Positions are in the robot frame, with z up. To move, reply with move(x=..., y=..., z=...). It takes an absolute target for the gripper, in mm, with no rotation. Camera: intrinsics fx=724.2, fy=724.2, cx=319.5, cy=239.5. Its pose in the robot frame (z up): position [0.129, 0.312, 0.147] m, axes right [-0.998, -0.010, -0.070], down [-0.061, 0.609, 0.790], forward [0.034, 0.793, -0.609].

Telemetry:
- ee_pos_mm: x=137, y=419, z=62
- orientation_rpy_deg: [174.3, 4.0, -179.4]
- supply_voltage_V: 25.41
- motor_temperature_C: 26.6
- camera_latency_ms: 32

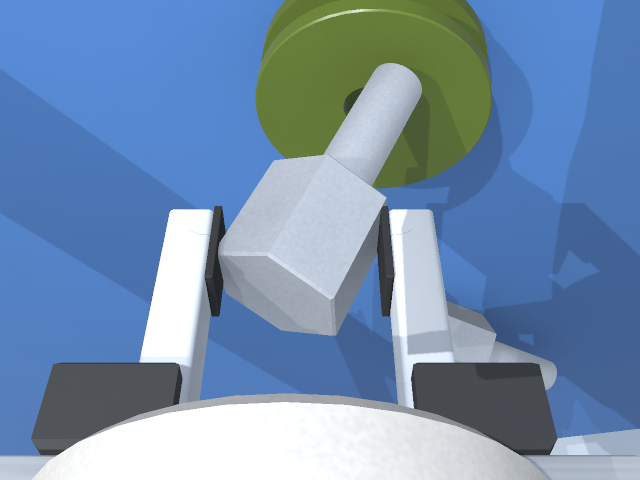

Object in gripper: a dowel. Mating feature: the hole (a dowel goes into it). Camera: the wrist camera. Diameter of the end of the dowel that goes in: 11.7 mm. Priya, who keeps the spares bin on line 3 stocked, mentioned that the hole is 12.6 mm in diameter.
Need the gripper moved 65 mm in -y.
move(x=137, y=354, z=62)
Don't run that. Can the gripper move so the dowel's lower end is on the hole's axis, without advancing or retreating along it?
move(x=142, y=430, z=62)
